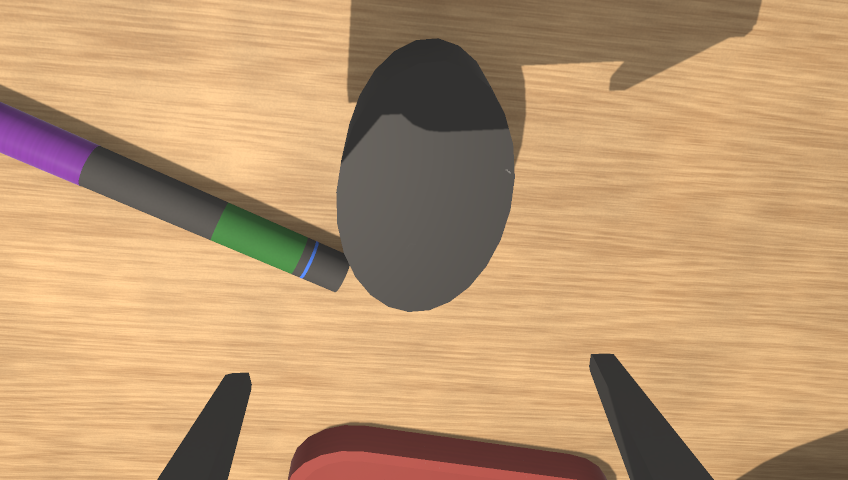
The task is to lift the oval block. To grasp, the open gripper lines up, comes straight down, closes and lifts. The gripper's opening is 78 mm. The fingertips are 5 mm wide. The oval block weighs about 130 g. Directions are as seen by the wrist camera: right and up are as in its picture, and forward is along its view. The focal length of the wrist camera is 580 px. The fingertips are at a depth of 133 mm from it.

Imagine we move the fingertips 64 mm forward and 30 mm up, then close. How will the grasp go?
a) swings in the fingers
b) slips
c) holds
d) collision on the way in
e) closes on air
e

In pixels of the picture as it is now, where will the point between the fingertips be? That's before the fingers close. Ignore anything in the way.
[420, 240]

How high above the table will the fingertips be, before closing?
36 mm

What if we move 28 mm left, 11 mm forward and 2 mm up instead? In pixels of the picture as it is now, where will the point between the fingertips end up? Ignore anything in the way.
[308, 351]

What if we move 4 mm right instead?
[437, 369]

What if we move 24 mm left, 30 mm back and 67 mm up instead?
[284, 28]

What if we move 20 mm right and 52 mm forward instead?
[483, 333]

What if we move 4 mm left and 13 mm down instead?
[403, 423]

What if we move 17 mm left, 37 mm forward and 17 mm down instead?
[364, 399]
